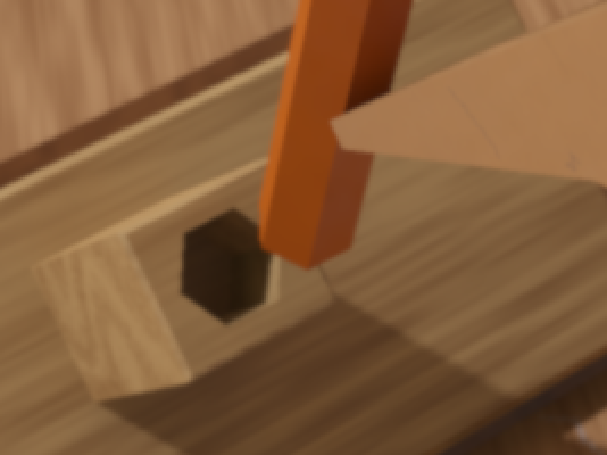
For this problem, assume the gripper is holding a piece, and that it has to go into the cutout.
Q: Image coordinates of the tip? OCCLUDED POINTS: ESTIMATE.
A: x=304, y=228

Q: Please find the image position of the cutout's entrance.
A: x=231, y=266

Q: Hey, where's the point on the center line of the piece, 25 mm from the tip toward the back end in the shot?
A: x=347, y=38

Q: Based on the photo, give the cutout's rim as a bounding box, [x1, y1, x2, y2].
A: [180, 210, 280, 323]

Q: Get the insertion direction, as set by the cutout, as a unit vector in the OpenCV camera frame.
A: [-0.43, 0.26, 0.86]

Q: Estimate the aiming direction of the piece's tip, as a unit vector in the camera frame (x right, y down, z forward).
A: [-0.18, 0.66, 0.73]

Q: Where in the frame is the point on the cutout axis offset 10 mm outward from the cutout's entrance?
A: x=274, y=252

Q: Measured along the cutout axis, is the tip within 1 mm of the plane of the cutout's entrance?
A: no

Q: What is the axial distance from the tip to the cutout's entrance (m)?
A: 0.0054 m

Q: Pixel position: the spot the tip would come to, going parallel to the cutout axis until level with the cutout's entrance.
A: x=280, y=236

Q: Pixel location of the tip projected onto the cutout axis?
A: x=254, y=259

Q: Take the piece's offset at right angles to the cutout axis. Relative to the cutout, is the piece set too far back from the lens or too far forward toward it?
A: Too far back from the lens, 4.8 mm.

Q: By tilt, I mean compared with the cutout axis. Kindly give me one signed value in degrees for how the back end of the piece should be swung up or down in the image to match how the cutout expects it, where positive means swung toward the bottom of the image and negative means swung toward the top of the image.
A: +28.2°

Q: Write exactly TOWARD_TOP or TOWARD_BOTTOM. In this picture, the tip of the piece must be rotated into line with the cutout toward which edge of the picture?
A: TOWARD_TOP

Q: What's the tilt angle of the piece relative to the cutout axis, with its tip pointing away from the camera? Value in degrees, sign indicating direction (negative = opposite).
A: 4.1
